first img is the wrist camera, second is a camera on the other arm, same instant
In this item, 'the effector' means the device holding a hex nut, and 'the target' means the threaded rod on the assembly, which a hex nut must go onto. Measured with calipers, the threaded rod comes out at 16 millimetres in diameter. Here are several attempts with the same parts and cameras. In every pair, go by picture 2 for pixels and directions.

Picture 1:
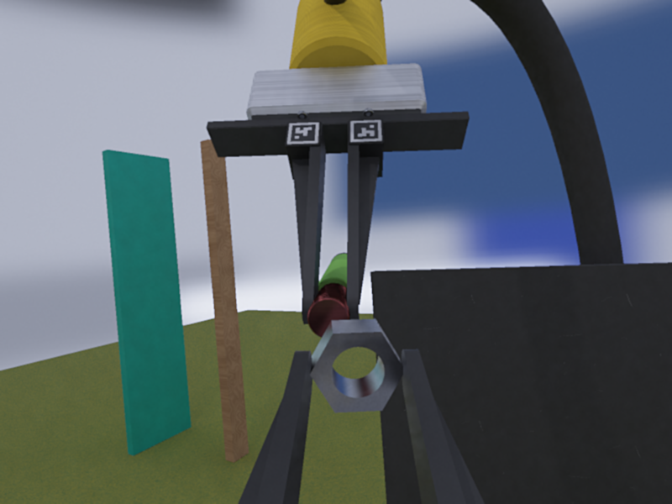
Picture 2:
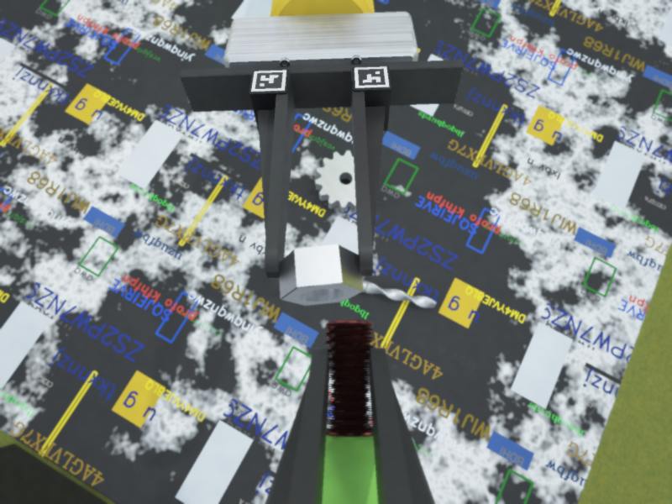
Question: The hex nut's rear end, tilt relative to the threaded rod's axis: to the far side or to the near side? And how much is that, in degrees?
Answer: Far side, 2°
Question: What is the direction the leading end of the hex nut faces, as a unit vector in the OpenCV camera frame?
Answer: [0.10, 0.93, -0.35]

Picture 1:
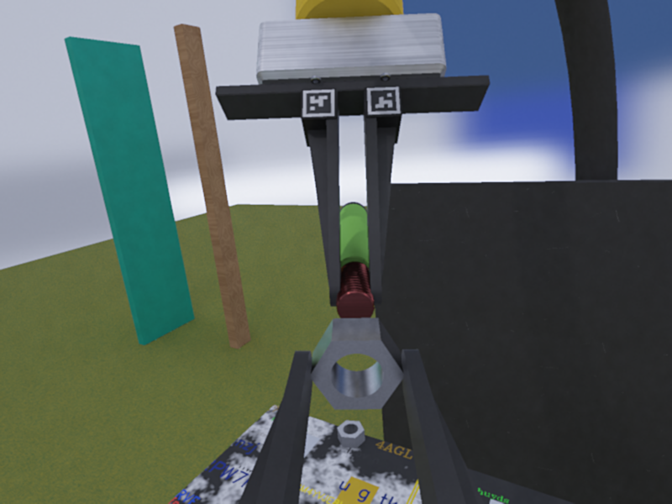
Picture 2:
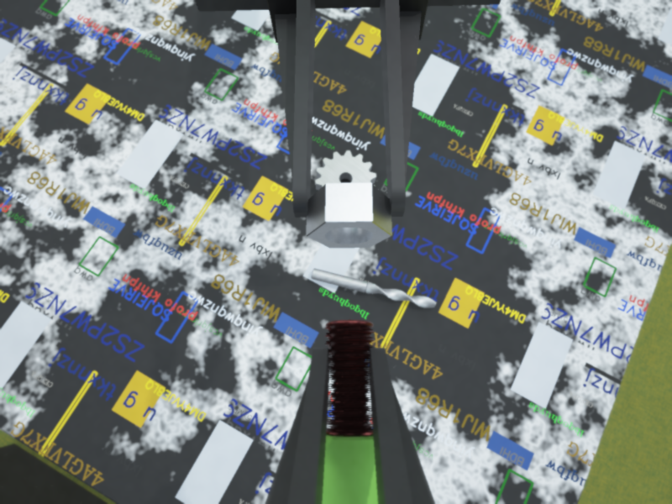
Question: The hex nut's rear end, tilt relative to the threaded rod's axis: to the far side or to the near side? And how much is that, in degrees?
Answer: 0°
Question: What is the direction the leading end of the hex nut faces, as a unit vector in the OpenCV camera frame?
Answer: [0.00, 0.95, -0.31]

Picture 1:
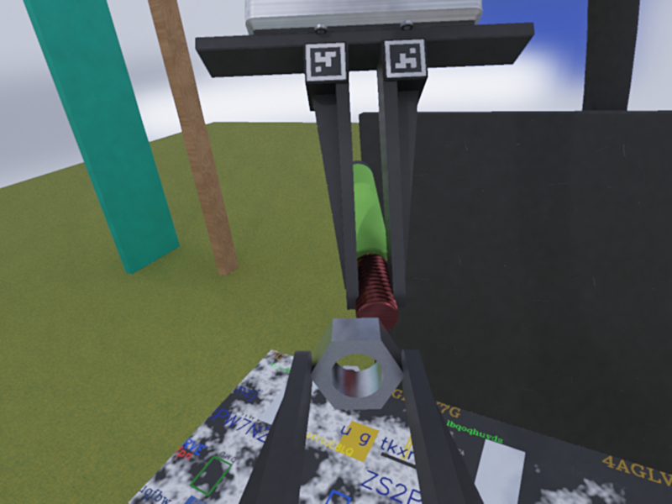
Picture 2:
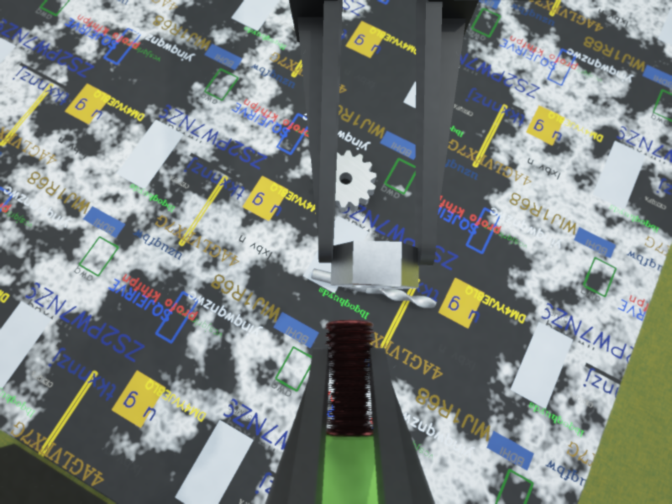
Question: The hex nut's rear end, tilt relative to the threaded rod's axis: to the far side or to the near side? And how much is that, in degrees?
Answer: Near side, 11°
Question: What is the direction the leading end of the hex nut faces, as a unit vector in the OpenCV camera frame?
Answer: [-0.03, 0.99, -0.12]

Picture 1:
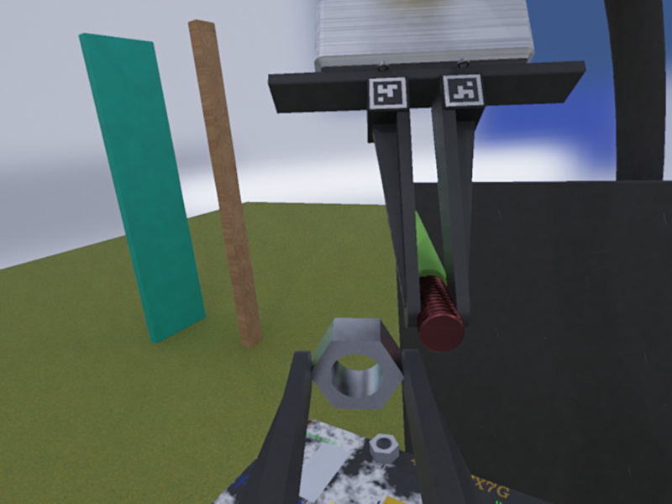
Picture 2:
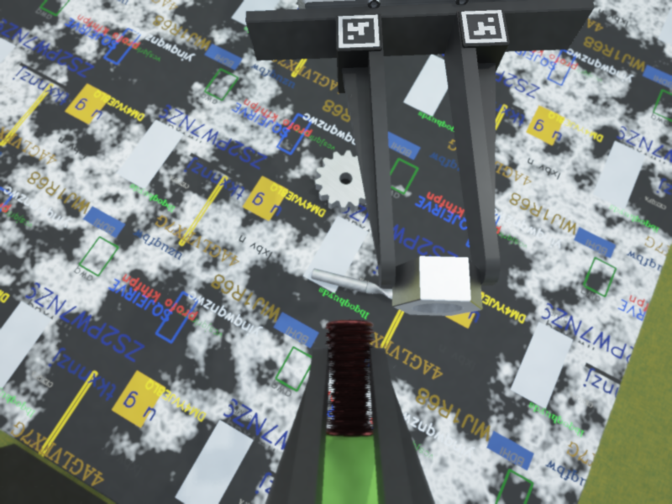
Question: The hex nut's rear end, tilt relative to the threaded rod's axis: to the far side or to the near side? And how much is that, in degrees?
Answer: Far side, 1°
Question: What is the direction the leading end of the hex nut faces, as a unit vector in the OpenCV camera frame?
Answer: [-0.04, 0.95, -0.32]

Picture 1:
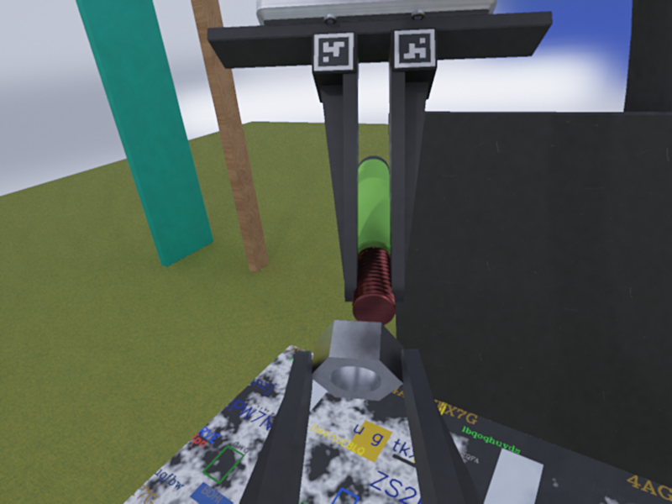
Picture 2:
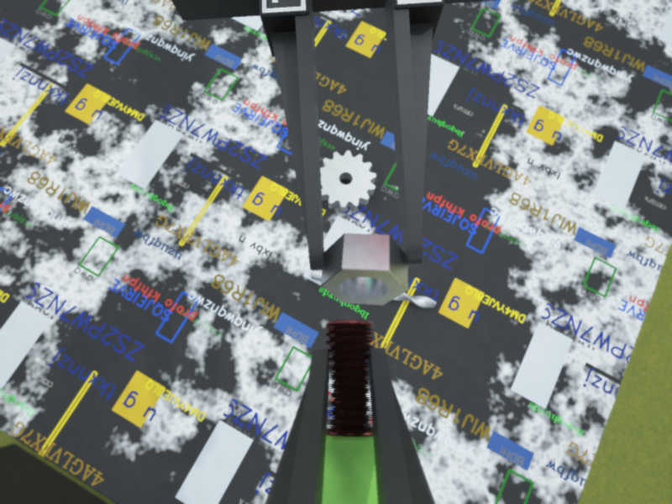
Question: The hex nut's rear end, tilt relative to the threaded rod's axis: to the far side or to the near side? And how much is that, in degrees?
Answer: Far side, 13°
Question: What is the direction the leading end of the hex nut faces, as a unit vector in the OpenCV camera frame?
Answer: [-0.07, 0.85, -0.52]

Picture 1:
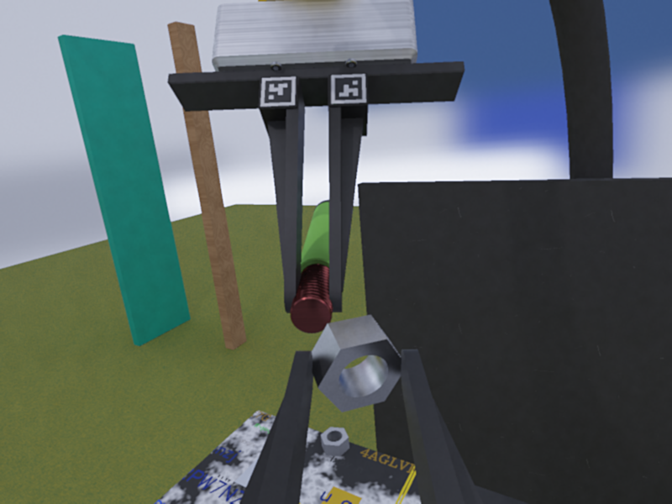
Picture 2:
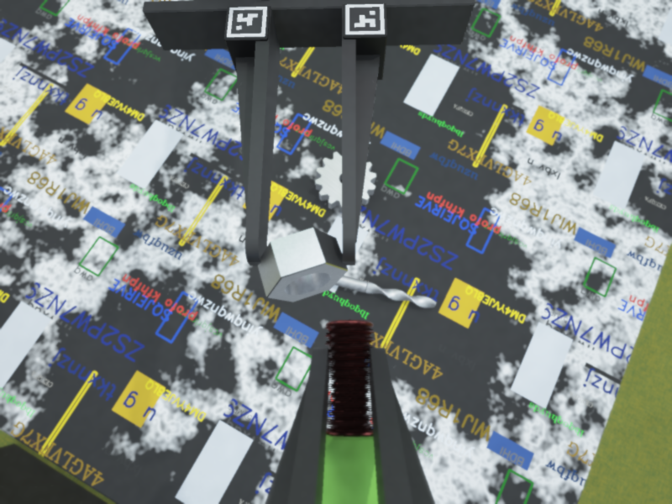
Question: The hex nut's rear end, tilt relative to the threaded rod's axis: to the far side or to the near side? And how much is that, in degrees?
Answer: Far side, 7°
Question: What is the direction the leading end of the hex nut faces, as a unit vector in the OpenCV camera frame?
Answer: [0.32, 0.86, -0.40]
